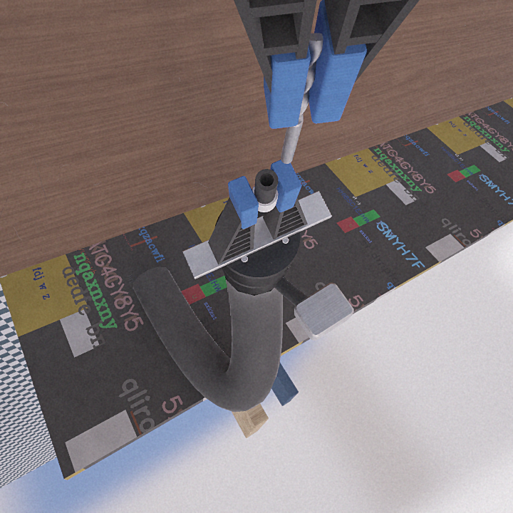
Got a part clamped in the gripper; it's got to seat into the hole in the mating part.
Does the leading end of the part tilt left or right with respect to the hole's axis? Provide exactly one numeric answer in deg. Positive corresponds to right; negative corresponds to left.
0

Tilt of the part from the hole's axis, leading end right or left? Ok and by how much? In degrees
0°

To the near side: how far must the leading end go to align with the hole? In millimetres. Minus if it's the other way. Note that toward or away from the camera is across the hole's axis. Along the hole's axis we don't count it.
7.7

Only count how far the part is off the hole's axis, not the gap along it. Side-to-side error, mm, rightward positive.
6.9 mm

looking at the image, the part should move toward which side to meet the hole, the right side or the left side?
the left side

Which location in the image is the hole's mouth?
[266, 179]

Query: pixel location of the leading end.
[286, 158]

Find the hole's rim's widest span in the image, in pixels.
14

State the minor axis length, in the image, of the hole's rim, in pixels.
13

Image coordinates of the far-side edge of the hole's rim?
[268, 173]

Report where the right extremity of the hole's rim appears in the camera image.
[273, 181]

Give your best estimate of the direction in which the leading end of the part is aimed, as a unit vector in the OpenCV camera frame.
[-0.03, 0.18, 0.98]

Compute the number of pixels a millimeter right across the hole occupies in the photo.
2.1

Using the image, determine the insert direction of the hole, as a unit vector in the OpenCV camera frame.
[-0.03, 0.18, 0.98]

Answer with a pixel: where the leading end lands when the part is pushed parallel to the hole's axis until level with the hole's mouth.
[284, 167]
